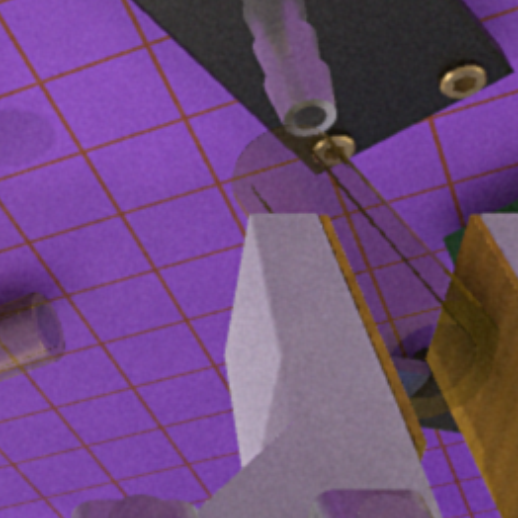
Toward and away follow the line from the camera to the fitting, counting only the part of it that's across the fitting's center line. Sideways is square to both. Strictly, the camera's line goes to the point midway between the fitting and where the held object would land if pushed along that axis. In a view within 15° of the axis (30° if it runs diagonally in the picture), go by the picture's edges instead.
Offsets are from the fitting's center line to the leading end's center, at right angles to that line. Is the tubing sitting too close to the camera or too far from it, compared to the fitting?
Too far
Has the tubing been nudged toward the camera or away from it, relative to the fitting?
Away from it
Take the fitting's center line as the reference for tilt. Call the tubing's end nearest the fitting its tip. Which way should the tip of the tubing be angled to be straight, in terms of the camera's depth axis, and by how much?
Toward the camera, 14.3°
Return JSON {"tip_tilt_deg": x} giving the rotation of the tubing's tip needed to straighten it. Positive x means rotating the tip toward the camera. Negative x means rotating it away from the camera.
{"tip_tilt_deg": 14.3}
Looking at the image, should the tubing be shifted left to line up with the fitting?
No
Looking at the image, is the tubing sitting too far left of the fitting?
Yes
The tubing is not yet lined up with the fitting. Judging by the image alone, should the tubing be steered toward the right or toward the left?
Toward the right
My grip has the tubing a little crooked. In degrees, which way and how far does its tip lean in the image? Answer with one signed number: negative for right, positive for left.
13.2°
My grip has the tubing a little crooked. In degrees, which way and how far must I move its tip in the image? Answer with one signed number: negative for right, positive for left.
-13.2°
